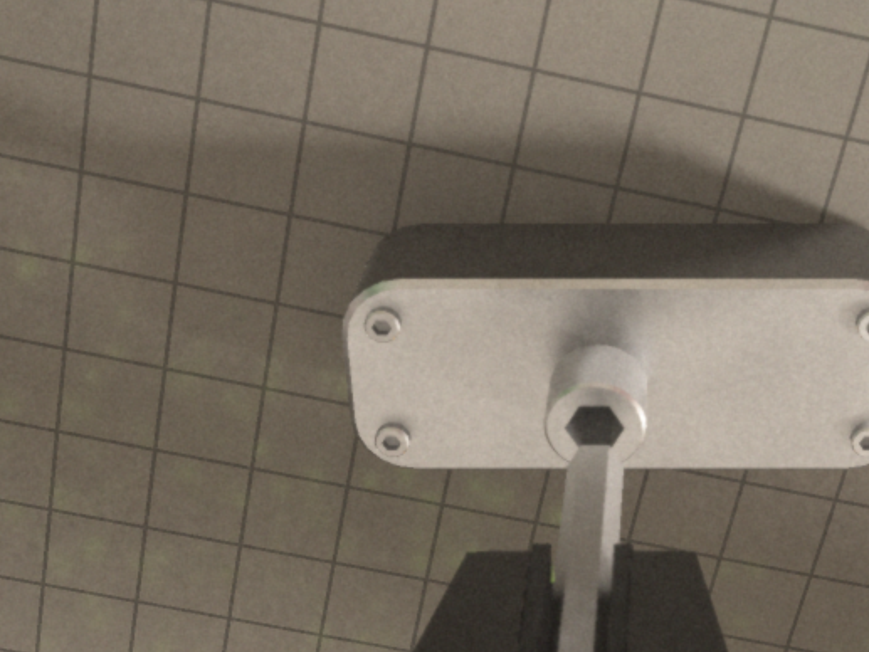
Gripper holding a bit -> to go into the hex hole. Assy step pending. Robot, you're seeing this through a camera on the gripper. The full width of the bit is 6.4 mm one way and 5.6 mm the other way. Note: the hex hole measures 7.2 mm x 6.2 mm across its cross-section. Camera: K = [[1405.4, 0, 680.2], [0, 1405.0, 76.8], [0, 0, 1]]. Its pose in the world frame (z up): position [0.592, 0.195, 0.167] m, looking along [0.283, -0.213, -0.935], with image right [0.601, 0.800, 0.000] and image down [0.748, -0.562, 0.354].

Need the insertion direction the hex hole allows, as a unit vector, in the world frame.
[0.00, 0.00, -1.00]
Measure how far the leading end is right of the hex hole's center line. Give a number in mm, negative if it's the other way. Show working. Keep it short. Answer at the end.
Leading end at [595, 463], hex hole at [594, 428]
Gap along the axis ≈ 6.2 mm
Pushed straight in, it lands at [598, 431]
Its miss has a component of 4.5 px right
Scale that way ≈ 8.42 px/mm
Offset = 4.5 / 8.42 = 0.5 mm
Final answer: 0.5
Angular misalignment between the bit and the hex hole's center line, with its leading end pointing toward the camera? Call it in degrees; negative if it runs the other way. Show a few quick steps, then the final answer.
If it were straight, the bit would be seen about 36° from end-on
It's seen about 36° from end-on
Its tail end leans 36 - 36 = 0°
Final answer: 0
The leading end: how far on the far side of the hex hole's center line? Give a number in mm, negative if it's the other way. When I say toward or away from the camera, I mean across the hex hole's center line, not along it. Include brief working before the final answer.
Leading end at [595, 463], hex hole at [594, 428]
Gap along the axis ≈ 6.2 mm
Pushed straight in, it lands at [598, 431]
Its miss has a component of 3.2 px away from the camera
Scale that way ≈ 7.11 px/mm
Offset = 3.2 / 7.11 = 0.5 mm
Final answer: 0.5
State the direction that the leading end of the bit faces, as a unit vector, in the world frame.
[0.00, 0.00, -1.00]
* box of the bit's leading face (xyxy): [569, 443, 622, 483]
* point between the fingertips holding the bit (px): [584, 589]
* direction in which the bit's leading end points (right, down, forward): [0.00, -0.35, 0.94]
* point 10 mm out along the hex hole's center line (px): [589, 480]
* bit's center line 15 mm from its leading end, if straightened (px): [587, 551]
